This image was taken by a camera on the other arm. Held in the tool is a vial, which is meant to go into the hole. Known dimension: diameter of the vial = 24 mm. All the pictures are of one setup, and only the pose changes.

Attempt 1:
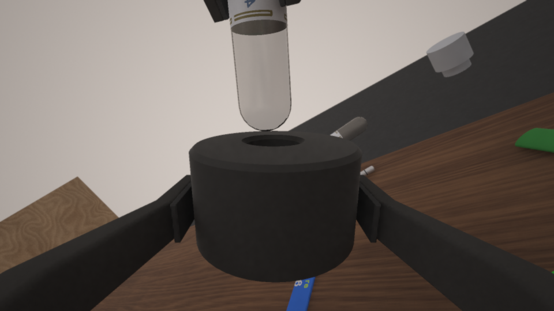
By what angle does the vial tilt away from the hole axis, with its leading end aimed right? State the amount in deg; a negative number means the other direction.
4.0
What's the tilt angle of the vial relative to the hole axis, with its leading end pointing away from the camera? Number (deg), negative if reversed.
-1.2
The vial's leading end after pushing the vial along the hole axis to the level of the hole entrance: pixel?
(267, 138)

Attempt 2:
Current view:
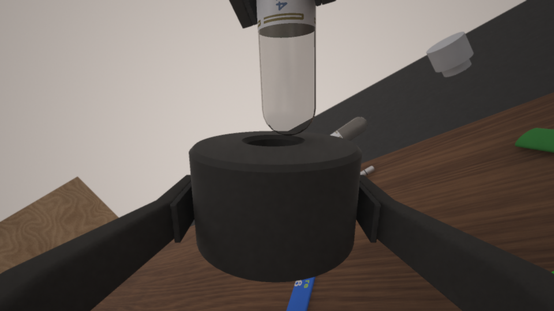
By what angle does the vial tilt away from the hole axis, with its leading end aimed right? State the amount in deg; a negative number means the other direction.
2.3
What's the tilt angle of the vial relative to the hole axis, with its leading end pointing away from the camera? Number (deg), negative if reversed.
-1.0
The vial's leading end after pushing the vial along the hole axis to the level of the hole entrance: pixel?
(289, 139)

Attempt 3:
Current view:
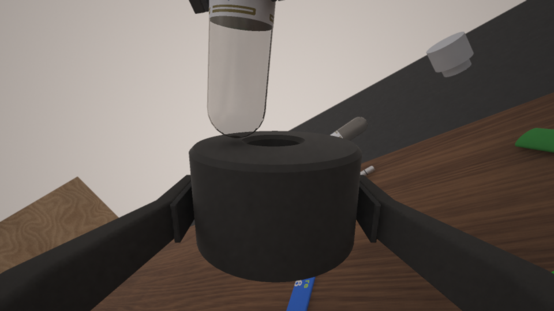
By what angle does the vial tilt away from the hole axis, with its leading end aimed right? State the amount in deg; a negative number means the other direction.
-5.5
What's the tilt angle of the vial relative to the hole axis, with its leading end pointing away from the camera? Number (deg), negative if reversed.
2.8
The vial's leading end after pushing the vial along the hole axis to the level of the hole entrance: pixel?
(235, 143)

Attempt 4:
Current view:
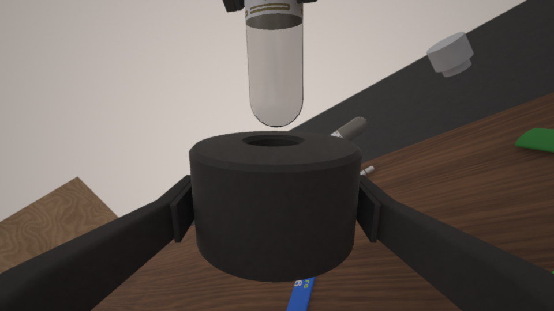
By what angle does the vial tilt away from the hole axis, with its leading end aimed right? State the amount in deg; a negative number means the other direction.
1.8
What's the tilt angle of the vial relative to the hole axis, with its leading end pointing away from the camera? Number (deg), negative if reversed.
-0.9
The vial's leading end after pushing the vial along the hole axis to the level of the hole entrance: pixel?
(277, 139)

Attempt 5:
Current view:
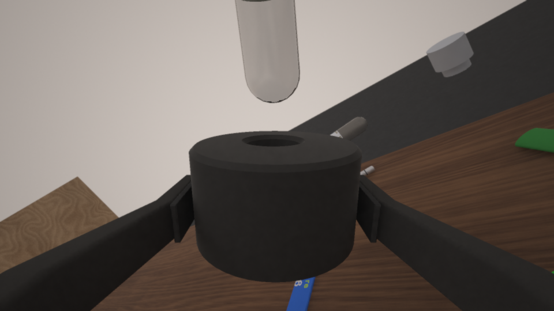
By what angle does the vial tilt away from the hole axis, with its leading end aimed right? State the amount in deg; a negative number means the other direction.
6.1
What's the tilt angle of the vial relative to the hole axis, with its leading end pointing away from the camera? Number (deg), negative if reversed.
1.9
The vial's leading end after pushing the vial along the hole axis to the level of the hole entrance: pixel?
(275, 139)

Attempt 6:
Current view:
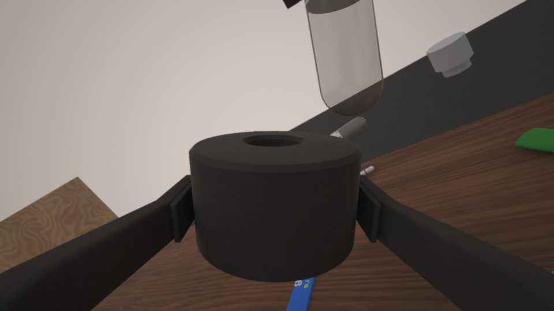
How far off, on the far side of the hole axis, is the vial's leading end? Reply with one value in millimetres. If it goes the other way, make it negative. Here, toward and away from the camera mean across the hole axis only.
-7.3
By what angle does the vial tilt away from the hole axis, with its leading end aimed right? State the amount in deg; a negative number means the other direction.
12.1
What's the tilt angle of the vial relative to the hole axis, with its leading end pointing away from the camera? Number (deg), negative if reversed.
-4.2
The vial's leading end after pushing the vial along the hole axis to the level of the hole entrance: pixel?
(352, 145)

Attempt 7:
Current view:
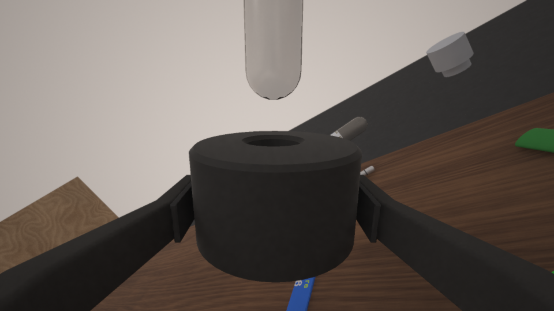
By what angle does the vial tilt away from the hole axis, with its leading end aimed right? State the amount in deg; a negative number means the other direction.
0.0
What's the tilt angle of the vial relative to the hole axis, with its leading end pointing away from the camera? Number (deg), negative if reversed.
0.0
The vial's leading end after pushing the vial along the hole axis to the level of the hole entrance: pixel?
(273, 139)

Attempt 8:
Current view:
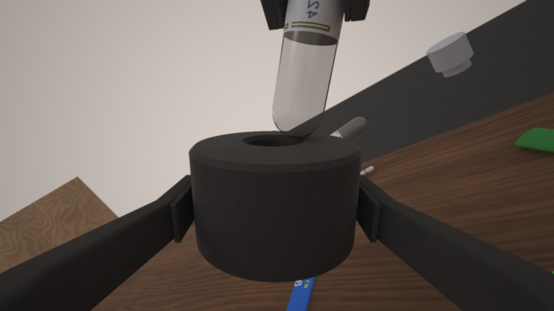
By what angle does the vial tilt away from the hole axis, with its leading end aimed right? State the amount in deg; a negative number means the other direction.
-8.7
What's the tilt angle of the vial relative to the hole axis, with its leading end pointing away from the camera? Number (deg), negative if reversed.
-1.1
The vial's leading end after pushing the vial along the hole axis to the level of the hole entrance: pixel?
(293, 138)
